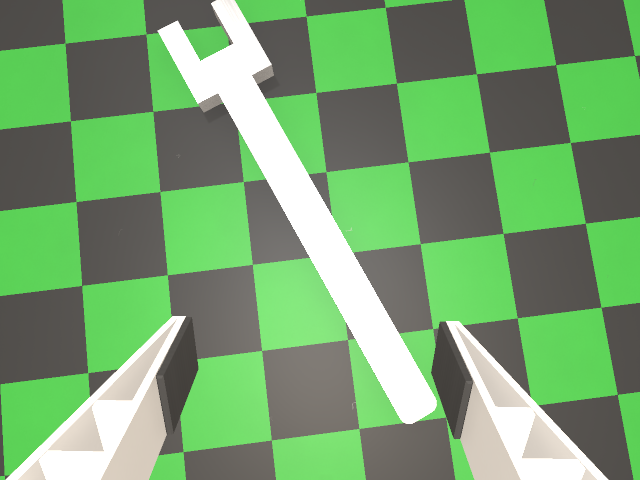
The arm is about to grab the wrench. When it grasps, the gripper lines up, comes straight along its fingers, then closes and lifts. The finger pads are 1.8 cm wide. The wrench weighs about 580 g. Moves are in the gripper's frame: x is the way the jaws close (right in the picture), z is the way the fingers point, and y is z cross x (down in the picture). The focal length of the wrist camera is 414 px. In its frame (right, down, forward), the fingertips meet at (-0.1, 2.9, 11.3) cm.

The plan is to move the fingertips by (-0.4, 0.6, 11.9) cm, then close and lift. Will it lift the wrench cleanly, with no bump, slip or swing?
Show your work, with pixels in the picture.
Open fingertips: (250, 209) and (371, 212)
Their height above the table: 1.1 cm
Way in: clear.
The fingers overlap it by 0.7 cm from their tips.
They meet a corner or a slope.
That's too steep for friction to hold.
Answer: No

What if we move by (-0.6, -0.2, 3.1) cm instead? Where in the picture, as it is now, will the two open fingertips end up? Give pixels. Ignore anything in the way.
(202, 277) and (394, 281)

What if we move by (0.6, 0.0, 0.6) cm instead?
(222, 329) and (449, 333)

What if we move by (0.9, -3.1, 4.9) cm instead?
(252, 179) and (438, 183)

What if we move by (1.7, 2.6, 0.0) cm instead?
(262, 414) and (480, 418)
